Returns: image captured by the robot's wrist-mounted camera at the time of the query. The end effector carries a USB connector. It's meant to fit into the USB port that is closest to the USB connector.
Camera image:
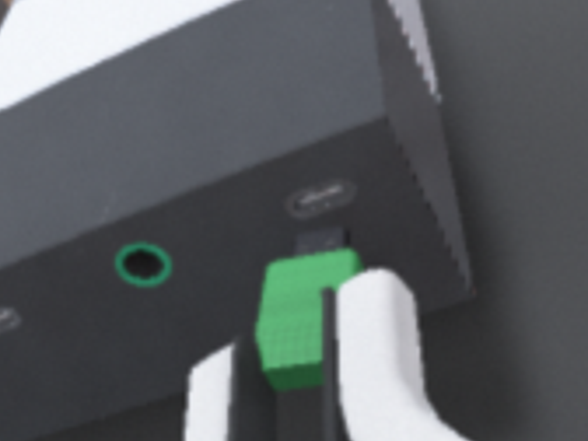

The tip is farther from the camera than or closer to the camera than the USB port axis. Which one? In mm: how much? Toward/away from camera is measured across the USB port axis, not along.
0.0 mm
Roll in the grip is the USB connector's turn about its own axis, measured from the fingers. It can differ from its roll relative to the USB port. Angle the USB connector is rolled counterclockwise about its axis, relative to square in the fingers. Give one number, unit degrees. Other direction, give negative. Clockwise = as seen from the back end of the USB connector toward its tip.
-18.7
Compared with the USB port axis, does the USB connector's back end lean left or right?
Left
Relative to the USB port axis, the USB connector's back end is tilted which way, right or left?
Left
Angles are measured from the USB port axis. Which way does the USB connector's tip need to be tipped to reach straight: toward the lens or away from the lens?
Away from the lens, by 2.6°.
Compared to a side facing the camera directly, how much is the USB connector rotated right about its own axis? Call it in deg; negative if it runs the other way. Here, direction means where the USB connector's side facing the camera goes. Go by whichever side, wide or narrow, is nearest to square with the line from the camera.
-23.2
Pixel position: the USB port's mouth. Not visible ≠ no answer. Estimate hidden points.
[320, 198]
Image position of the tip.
[321, 235]
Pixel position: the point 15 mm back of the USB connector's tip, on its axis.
[311, 313]
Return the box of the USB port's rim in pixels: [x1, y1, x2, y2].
[293, 184, 347, 212]
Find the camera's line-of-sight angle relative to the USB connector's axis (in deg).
42.9
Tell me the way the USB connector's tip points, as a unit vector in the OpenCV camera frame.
[0.10, -0.72, 0.68]
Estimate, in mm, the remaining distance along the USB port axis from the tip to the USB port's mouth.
8.6 mm
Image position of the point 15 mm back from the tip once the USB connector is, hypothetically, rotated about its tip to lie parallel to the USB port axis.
[323, 309]
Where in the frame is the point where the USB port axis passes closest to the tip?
[321, 235]
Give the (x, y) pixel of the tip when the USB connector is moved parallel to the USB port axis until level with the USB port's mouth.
[320, 198]
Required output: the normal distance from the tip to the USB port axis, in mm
0.1
